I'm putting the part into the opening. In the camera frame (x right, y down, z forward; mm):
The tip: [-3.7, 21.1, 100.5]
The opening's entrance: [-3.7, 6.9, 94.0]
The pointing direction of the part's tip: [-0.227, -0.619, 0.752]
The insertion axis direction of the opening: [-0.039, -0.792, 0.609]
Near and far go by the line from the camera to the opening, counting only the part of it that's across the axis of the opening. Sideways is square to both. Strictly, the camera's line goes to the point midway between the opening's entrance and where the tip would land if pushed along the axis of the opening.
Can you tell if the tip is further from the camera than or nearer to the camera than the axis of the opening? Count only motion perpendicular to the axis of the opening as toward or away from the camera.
Further
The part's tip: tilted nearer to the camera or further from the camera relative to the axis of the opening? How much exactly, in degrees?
Further, 13°
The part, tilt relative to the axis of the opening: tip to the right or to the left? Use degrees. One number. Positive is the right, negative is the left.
-11
